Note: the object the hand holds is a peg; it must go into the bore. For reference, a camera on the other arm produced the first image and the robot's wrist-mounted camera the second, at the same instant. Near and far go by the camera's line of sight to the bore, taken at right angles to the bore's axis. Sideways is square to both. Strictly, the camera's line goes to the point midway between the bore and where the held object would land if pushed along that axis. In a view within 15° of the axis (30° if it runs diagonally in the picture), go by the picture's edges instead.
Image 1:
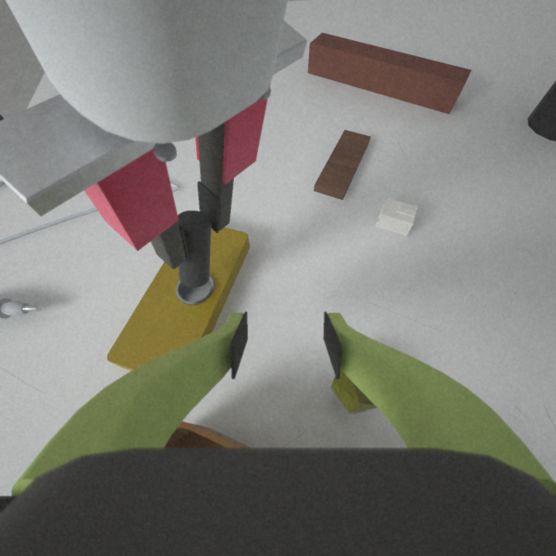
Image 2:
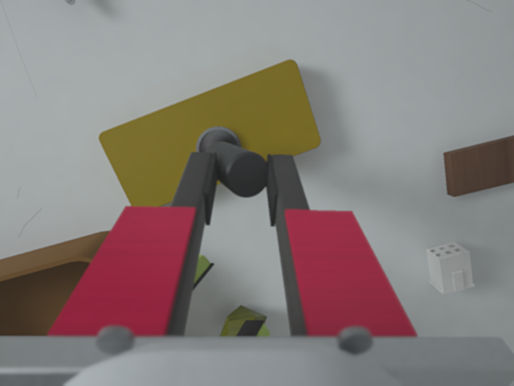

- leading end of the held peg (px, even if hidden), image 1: (194, 277)
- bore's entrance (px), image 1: (194, 287)
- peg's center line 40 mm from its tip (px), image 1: (193, 224)
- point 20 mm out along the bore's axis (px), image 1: (185, 271)
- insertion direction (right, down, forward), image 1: [-0.01, 0.50, 0.87]
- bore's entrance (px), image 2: (218, 149)
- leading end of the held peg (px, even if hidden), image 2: (220, 159)
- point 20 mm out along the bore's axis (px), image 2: (215, 154)
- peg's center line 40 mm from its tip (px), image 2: (246, 174)
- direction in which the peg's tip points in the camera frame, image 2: [-0.36, -0.24, 0.90]
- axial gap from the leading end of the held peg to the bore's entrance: 14 mm
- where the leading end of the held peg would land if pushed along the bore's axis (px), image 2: (221, 155)
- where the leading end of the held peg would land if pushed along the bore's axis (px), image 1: (200, 288)
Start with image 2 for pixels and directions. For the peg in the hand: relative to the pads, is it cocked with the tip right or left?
left
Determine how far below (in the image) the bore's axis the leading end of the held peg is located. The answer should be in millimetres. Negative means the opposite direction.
3
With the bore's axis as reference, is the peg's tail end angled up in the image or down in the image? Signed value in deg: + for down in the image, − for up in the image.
0.8
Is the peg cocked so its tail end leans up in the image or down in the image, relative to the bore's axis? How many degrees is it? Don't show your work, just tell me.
down, 0.8°
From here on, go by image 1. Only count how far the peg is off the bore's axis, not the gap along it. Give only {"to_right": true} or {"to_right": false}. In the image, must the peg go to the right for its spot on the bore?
{"to_right": false}
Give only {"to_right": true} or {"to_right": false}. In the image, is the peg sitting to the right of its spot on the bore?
{"to_right": true}
